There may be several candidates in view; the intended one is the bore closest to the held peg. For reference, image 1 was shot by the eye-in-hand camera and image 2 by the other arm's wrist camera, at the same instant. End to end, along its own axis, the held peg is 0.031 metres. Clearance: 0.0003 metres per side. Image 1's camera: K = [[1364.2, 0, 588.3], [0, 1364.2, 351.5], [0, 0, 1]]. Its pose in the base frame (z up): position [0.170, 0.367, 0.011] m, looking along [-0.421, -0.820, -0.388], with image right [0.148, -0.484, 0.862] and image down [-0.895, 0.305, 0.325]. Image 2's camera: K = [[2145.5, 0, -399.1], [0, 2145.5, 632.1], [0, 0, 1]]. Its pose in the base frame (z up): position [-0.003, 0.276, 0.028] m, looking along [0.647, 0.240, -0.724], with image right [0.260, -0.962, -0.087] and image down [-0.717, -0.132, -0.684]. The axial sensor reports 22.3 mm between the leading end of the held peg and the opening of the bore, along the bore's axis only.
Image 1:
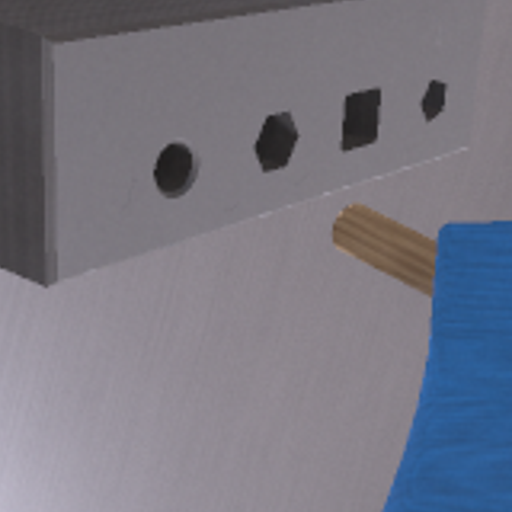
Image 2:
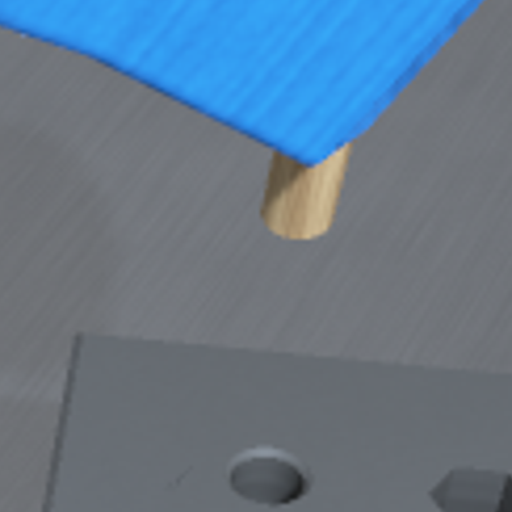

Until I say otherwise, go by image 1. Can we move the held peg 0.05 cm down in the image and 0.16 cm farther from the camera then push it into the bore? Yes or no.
No. Tilt the held peg's tail end 6° up in the image and 5° closer to the camera, pivoting on its tip. Then make that move, and slide it straight in.
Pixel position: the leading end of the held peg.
(344, 223)
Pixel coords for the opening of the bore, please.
(177, 168)
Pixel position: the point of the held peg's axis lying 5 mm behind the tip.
(387, 245)
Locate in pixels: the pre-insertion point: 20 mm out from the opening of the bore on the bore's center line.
(332, 225)
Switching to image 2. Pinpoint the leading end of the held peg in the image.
(295, 219)
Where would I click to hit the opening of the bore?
(268, 475)
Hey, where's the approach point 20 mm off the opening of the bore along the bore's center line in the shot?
(308, 259)
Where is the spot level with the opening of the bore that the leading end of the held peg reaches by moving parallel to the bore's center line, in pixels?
(252, 463)
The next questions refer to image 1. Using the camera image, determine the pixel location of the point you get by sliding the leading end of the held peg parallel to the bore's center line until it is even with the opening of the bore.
(168, 159)
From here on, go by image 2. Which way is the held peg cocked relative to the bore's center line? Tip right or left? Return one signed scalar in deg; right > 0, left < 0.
-2
